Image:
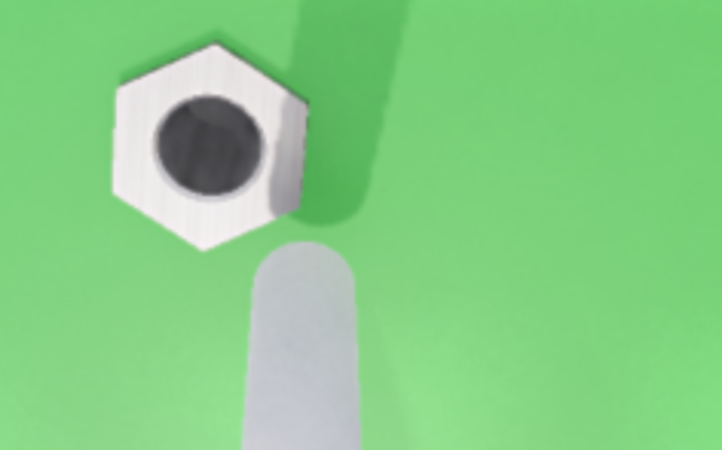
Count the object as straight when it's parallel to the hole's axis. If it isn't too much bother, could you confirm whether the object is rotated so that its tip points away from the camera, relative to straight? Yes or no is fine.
Yes
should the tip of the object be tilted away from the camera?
no
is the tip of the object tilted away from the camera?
yes
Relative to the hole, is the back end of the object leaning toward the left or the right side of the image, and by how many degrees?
Toward the right side, 2.5 degrees
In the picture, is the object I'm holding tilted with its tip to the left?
Yes
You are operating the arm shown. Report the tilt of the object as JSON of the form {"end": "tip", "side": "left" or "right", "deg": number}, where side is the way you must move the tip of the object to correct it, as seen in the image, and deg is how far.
{"end": "tip", "side": "right", "deg": 2.5}
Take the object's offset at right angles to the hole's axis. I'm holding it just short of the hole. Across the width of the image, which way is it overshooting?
To the right.
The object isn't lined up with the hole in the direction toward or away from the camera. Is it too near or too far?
Too far
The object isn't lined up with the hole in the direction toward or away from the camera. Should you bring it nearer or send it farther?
Nearer
